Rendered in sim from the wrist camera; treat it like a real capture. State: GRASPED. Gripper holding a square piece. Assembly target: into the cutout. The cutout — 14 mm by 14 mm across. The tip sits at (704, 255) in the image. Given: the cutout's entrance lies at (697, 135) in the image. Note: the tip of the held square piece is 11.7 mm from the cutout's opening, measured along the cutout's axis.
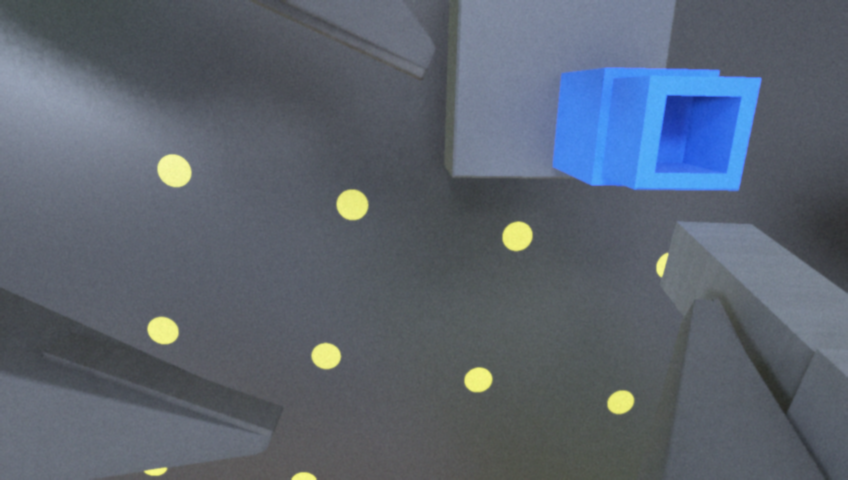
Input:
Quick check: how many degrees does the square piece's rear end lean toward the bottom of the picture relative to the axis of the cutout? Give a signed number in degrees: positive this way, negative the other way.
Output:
10

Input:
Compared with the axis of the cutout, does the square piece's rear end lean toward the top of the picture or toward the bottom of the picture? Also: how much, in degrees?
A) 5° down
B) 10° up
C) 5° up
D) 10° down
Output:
D

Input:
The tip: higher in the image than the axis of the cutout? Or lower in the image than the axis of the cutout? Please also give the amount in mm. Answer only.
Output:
19.3 mm lower

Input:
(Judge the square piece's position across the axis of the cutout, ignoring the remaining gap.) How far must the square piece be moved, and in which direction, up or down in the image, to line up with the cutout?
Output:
19.3 mm up

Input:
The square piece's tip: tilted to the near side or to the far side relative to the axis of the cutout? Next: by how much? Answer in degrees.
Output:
2° to the far side

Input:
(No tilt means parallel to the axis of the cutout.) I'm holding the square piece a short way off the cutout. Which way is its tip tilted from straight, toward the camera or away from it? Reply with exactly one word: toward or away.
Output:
away

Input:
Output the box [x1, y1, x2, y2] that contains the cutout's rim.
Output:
[654, 94, 741, 173]

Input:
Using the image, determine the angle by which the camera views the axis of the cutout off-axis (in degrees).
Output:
32

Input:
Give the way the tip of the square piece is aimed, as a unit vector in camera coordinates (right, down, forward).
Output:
[0.04, -0.43, 0.90]

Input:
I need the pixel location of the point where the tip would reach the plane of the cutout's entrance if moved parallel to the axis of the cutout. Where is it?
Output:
(668, 236)

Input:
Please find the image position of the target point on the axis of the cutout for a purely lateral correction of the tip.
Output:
(740, 141)
